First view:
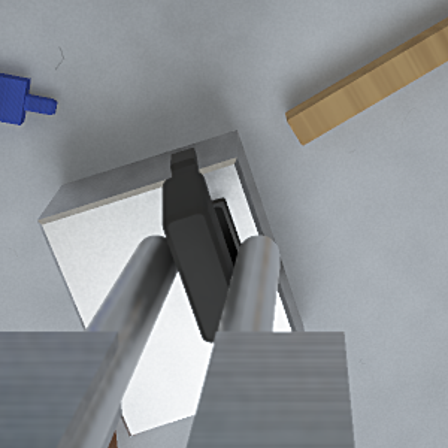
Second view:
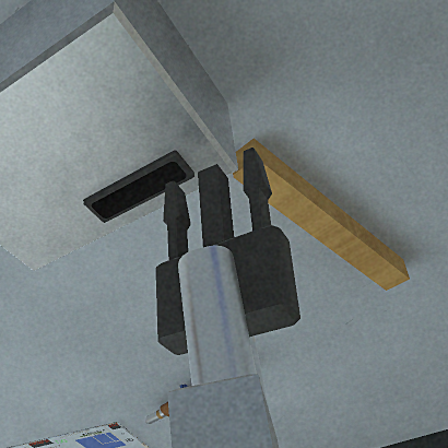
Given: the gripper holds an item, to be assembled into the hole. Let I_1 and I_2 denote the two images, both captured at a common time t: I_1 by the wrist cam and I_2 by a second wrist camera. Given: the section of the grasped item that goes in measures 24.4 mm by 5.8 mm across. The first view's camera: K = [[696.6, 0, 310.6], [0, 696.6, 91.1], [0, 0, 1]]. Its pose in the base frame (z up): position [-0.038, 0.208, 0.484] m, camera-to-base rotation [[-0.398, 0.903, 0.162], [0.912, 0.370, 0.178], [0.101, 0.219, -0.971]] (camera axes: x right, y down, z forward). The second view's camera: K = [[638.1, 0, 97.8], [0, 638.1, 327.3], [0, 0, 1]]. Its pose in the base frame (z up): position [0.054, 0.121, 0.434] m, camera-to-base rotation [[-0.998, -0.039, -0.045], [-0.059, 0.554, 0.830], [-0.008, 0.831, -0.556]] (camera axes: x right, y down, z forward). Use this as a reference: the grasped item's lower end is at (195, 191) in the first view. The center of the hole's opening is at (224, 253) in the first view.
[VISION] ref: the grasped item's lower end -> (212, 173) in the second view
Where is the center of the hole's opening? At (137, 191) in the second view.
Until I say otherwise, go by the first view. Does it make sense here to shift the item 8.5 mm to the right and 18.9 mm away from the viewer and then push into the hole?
No. Tilt the item's rear end 6 deg to the left, pivoting on its tip. Then make that move, and slide it straight in.
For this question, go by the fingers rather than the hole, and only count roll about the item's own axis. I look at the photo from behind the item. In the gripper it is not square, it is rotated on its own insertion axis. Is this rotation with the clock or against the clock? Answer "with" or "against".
against
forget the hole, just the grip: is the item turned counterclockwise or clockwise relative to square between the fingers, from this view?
counterclockwise
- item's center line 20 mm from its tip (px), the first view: (200, 228)
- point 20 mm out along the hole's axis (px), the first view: (222, 291)
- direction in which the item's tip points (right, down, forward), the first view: [-0.20, -0.26, 0.94]
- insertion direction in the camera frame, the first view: [-0.10, -0.22, 0.97]
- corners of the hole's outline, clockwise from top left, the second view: (89, 204), (174, 159), (188, 177), (104, 219)
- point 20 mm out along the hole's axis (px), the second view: (139, 252)
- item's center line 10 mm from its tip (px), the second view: (215, 208)
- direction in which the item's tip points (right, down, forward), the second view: [0.02, -0.89, 0.46]
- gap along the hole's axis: 7.0 mm
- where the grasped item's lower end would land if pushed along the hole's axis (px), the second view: (210, 152)
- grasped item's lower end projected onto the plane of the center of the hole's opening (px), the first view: (197, 181)
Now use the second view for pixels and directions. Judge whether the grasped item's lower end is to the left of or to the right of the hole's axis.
right
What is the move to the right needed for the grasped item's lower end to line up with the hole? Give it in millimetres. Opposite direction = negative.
-18.2
